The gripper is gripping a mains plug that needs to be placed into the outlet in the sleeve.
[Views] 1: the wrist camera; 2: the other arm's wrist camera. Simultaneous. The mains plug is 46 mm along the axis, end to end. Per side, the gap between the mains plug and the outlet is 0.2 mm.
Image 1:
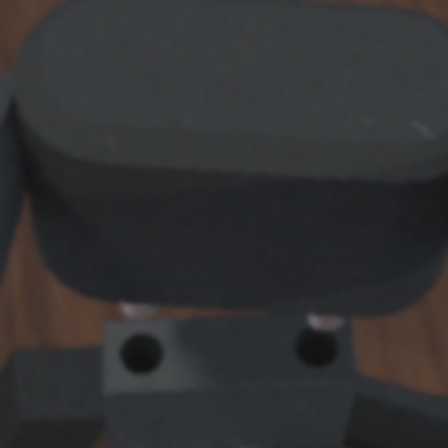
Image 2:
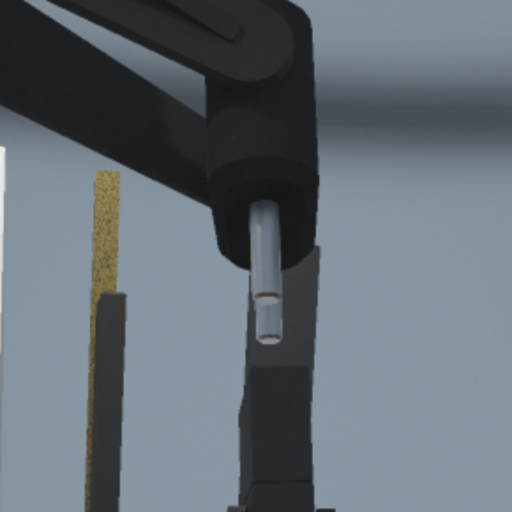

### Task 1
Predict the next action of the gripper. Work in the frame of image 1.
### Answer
Twist the mains plug 6° counterclockwise, as seen from its rear end. Then slide it straight in.

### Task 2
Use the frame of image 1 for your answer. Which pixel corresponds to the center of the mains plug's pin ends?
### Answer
(232, 306)

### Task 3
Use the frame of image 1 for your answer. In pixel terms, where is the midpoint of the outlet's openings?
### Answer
(229, 350)

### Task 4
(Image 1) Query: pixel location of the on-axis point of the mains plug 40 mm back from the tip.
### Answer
(252, 103)

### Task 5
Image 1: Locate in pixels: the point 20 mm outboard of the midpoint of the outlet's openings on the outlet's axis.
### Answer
(237, 269)

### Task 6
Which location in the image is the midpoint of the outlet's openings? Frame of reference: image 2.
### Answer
(270, 390)

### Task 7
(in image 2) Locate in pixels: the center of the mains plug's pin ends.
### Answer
(268, 322)

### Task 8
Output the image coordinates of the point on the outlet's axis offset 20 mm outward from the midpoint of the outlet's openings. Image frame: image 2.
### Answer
(266, 269)

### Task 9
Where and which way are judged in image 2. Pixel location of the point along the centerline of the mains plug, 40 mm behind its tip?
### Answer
(260, 93)

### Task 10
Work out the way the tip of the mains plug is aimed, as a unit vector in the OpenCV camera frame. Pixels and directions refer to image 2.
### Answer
[0.03, 0.98, -0.21]

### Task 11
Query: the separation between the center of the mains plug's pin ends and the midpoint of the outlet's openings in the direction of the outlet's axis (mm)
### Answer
11.2 mm

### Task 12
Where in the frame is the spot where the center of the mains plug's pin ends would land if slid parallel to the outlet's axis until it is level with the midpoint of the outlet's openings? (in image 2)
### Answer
(270, 390)

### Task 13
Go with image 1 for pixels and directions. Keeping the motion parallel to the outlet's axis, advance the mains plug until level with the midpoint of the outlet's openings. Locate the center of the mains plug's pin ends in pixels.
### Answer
(228, 349)
